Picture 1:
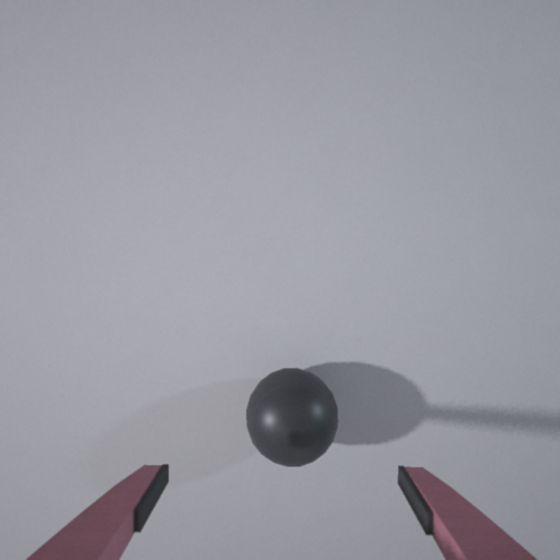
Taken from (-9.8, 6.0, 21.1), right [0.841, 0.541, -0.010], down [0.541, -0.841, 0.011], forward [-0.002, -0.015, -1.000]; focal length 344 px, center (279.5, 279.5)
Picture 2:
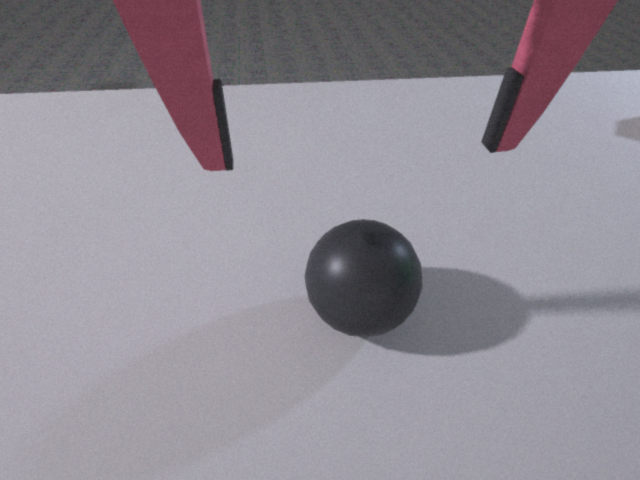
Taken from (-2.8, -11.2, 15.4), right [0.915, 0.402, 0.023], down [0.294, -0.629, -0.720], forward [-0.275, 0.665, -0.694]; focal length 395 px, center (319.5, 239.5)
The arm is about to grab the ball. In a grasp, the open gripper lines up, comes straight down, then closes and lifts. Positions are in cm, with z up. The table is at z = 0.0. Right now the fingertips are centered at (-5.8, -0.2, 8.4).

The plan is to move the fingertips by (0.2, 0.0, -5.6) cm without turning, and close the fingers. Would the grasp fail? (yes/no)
no

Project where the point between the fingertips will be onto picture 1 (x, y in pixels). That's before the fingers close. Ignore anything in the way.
(287, 414)

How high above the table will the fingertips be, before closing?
2.8 cm

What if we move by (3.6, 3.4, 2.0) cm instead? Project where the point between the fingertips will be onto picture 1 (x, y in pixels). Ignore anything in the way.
(439, 483)

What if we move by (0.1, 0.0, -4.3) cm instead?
(284, 424)

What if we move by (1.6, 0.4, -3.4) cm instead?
(316, 443)

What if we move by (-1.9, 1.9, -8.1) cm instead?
(273, 353)
